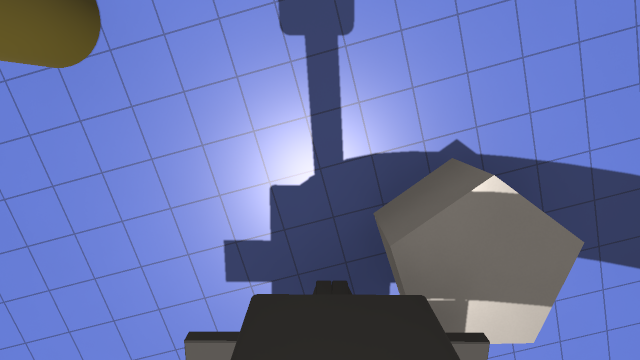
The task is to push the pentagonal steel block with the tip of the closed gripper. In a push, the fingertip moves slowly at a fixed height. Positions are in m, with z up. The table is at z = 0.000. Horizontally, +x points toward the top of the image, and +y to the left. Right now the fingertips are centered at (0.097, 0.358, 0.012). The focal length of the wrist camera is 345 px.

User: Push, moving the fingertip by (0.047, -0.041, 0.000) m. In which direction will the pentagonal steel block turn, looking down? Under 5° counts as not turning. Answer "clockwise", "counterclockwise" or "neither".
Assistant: clockwise
